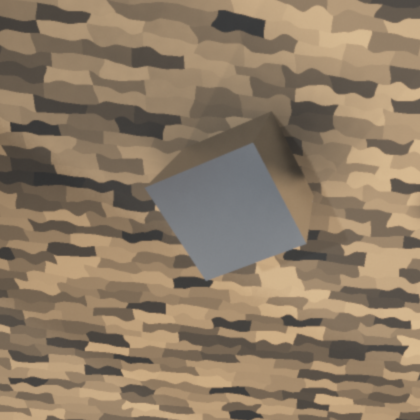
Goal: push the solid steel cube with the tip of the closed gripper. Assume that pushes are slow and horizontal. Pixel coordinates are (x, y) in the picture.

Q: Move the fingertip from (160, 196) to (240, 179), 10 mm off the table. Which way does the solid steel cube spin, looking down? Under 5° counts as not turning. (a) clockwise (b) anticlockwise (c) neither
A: c
